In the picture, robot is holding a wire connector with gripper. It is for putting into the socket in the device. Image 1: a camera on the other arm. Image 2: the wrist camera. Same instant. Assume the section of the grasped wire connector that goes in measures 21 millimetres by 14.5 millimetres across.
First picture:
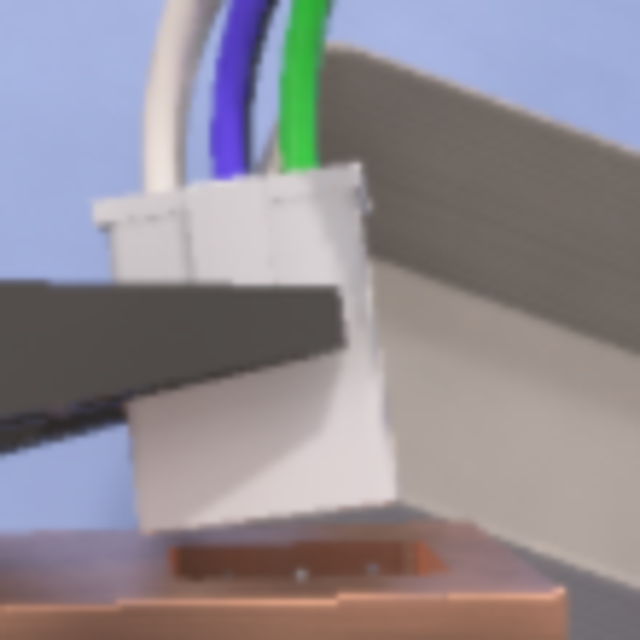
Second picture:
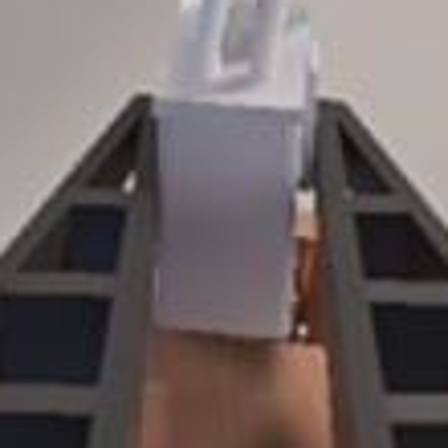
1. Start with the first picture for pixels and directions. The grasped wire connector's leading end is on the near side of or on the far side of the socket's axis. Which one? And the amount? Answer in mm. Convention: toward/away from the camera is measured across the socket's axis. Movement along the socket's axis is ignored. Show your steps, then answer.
The first picture: leading end at (274, 519), socket at (304, 559)
The second picture: leading end at (230, 268), socket at (272, 283)
Let g be the gap along the axis, d the offset away from the first picture's camera, and s the offset to the right in the first picture
s ≈ -2.4 mm
In the first picture it looks 3.3 mm out along the axis: 0.98 g + 0.18 d = 3.3
In the second picture it looks -5.0 mm across the axis (right is positive): -0.99 d - 0.15 s = -5.0
Solving: g = 2.4 mm, d = 5.4 mm
=> Far side, 5.4 mm
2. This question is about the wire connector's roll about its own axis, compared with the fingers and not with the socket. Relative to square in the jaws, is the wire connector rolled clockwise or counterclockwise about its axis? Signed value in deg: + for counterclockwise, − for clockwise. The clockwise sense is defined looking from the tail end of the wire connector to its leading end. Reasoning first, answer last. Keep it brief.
Across its leading end, its midline runs from (152, 534) to (399, 503)
Square in the fingers, that would run from (150, 534) to (398, 503)
So it's rolled about 5° clockwise
=> -5
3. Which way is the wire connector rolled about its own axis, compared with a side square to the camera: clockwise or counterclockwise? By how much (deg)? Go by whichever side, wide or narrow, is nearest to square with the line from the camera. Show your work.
Across its leading end, its midline runs from (152, 534) to (399, 503)
Square to the camera, that would run from (150, 534) to (398, 503)
So it's rolled about 5° clockwise
=> Clockwise, 5°
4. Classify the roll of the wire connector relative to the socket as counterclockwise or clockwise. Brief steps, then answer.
Across its leading end, its midline runs from (152, 534) to (399, 503)
Matched to the socket, that would run from (150, 534) to (397, 504)
So it's rolled about 11° clockwise
=> Clockwise
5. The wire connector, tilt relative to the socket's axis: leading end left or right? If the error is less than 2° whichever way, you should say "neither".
Right
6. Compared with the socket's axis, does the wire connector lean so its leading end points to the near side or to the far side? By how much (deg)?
Near side, 9°
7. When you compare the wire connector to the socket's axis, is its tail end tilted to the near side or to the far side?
Far side
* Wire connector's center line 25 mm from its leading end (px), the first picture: (238, 227)
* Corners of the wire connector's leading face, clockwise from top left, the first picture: (137, 536), (165, 532), (401, 503), (396, 504)
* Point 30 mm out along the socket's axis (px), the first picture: (300, 187)
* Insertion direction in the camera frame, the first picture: [0.01, 1.00, -0.03]
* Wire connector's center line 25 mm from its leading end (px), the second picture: (237, 70)
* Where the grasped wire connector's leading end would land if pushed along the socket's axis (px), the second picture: (226, 287)
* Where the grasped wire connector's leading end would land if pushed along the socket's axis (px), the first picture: (275, 547)
